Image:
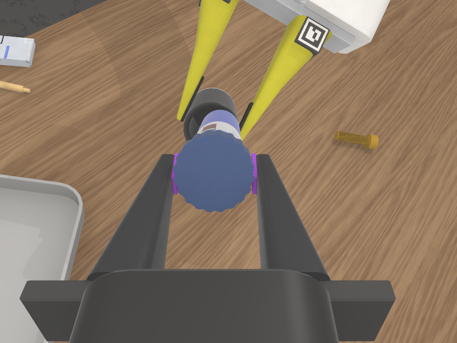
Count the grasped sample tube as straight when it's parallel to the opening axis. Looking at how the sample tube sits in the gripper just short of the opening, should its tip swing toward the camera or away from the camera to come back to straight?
Its tip should swing 7° toward the camera.

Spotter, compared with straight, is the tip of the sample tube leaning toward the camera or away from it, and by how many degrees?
Away from the camera, 7°

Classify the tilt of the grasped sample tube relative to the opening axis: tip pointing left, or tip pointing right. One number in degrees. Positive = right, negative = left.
2

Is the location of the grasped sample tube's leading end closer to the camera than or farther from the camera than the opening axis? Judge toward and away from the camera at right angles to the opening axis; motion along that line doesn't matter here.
Closer

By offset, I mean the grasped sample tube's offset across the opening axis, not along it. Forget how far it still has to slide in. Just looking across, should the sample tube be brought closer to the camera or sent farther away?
farther away

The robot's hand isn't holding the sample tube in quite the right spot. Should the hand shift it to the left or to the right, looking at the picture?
It should shift it to the left.
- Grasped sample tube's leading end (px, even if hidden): (220, 128)
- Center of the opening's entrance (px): (211, 129)
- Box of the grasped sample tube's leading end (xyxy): [203, 111, 237, 145]
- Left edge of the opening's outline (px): (189, 129)
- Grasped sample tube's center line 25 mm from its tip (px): (219, 136)
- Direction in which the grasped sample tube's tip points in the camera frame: [0.00, -0.26, 0.97]
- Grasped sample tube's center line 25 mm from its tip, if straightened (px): (220, 141)
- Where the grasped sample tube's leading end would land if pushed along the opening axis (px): (220, 128)
